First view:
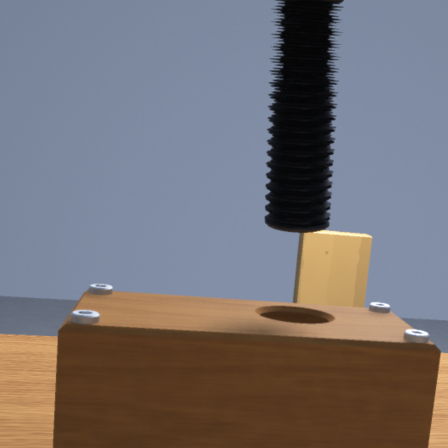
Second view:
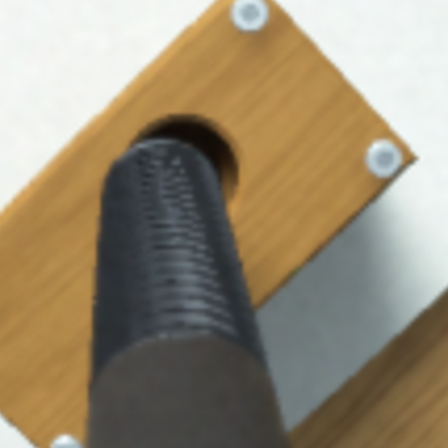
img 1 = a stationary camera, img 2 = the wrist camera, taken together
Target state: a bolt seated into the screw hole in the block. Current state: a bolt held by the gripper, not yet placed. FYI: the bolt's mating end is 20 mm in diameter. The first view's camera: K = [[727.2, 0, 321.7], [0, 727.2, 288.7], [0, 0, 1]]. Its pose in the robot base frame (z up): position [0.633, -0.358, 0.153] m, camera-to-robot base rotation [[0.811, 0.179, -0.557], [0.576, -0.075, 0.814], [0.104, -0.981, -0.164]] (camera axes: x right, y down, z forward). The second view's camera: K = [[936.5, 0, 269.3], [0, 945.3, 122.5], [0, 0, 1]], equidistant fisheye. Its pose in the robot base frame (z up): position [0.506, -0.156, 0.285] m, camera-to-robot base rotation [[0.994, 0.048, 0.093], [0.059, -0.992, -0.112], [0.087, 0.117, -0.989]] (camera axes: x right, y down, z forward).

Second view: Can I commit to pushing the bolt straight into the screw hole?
Not yet. Tilt the bolt's back end 3.1° left and 9.8° up in the image, pivoting on its tip. Move the bolt 3.5 mm right and 1.7 mm down in the image. Then slide it straight in.
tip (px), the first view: (297,224)
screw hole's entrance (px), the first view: (295,314)
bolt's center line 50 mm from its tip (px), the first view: (305,47)
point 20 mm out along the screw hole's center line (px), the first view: (301,247)
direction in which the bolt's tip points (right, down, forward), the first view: [-0.06, 0.94, 0.33]
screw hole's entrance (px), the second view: (184,176)
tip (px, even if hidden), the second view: (161,195)
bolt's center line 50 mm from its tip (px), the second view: (176,352)
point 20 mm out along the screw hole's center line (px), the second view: (183,197)
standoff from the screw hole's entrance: 26.4 mm
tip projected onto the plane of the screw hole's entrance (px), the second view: (165,168)
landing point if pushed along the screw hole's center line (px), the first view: (288,311)
